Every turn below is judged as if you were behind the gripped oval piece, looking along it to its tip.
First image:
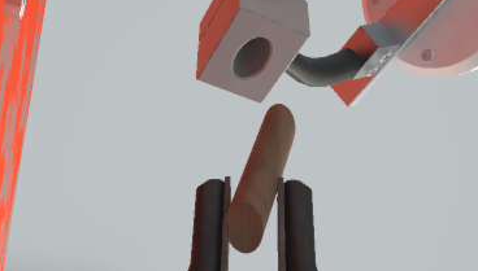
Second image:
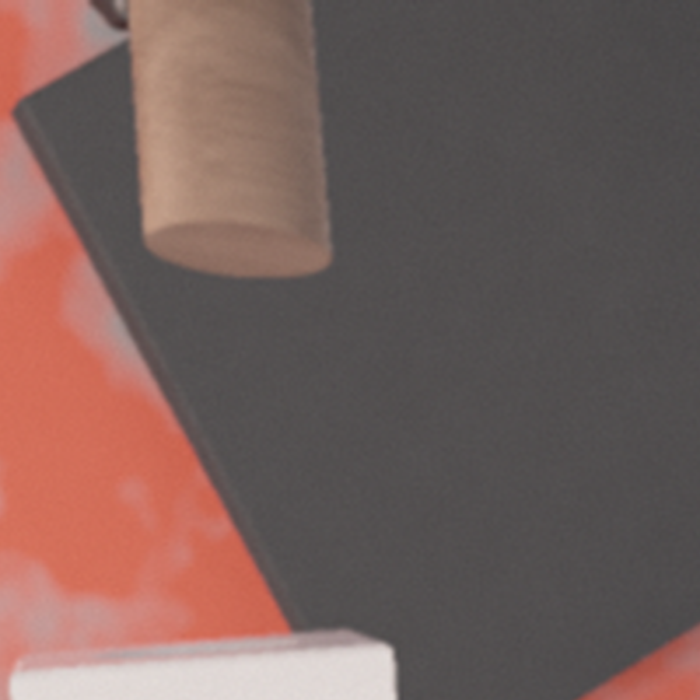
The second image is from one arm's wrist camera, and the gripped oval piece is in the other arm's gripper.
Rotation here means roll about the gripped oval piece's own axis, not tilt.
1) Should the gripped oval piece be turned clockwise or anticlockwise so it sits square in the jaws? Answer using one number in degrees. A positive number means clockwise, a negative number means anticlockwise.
-1
